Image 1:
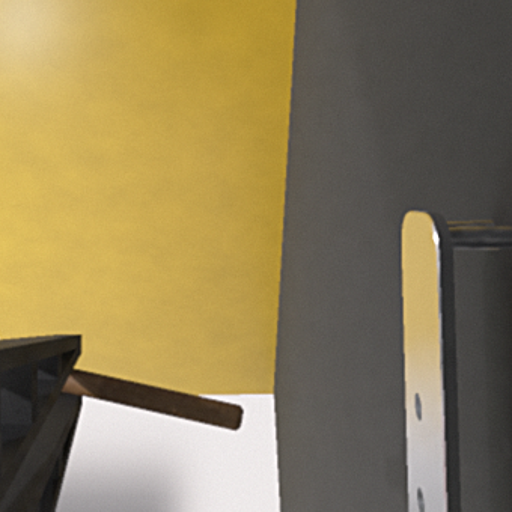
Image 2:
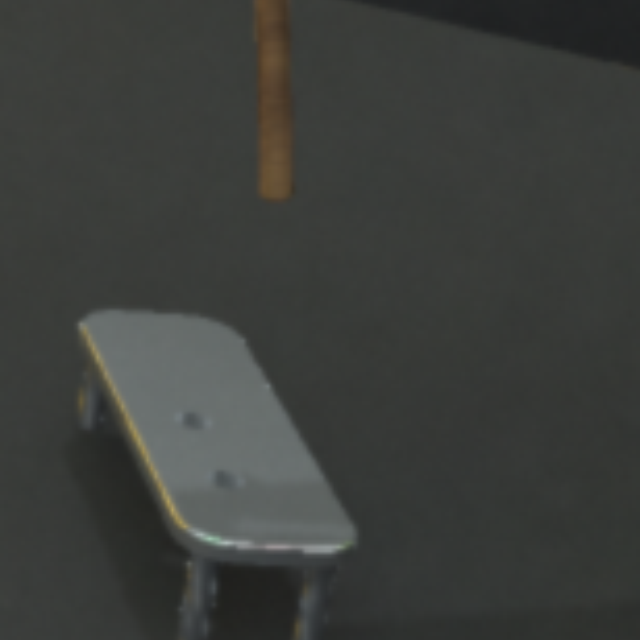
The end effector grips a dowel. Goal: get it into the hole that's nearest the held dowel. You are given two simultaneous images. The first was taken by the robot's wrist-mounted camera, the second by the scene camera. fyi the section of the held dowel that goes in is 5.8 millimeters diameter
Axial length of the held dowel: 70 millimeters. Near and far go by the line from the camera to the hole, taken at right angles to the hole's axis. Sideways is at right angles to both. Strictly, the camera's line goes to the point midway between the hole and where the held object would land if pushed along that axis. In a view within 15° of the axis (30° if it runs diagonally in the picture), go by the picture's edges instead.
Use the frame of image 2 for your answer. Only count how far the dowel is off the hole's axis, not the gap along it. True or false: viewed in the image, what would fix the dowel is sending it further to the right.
False

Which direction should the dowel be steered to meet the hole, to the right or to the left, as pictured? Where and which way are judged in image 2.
It should be steered to the left.

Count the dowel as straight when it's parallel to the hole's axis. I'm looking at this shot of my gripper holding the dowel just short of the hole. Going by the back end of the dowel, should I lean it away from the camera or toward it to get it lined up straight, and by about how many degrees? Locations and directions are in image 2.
Toward the camera, 7°

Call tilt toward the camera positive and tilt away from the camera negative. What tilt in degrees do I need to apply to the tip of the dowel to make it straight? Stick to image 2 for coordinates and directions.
-7°

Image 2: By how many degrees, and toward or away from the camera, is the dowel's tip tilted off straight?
7 degrees, toward the camera.

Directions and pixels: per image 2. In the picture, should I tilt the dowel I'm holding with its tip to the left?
Yes

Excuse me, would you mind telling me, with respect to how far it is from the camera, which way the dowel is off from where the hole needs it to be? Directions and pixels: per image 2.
Too far from the camera

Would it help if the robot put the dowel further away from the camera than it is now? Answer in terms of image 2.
No
